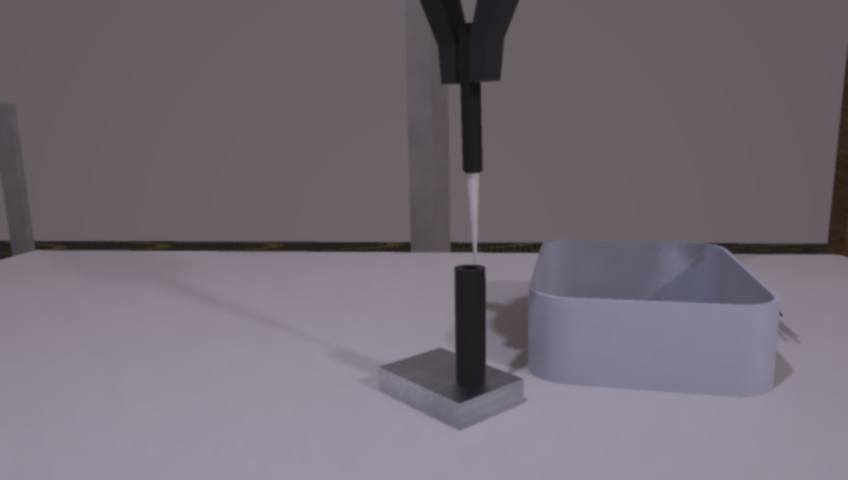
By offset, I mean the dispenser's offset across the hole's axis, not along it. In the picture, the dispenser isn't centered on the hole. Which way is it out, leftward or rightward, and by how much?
Rightward, 2.3 mm
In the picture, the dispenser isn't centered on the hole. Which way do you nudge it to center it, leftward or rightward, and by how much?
Leftward, 2.3 mm
